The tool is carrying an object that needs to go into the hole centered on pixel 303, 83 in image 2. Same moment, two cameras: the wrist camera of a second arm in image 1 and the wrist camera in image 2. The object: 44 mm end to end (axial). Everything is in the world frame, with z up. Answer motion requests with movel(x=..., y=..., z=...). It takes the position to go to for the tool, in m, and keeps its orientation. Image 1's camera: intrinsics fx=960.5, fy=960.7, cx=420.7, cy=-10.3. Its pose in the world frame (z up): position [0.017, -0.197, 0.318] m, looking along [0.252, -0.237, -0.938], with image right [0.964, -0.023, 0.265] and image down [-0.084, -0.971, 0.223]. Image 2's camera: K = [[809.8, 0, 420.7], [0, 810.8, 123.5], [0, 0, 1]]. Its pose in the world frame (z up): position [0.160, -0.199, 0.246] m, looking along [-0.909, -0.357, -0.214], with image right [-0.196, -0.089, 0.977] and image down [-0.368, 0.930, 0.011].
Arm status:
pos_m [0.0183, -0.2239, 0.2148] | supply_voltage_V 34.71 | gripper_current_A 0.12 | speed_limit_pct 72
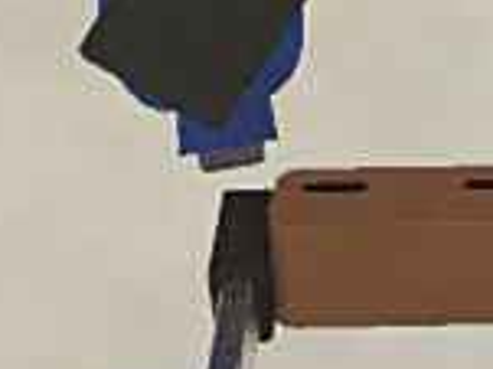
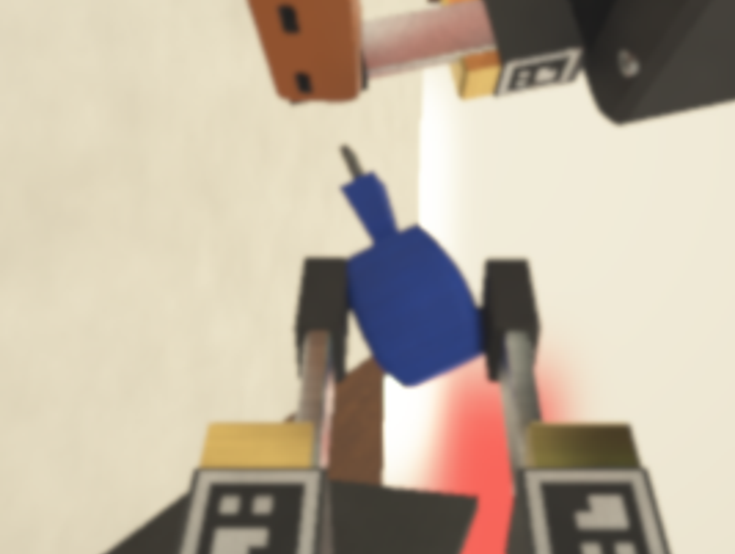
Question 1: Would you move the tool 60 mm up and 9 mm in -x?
movel(x=0.0093, y=-0.2239, z=0.2748)

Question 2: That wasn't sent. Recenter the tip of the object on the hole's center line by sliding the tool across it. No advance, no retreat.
movel(x=0.0321, y=-0.2235, z=0.2106)
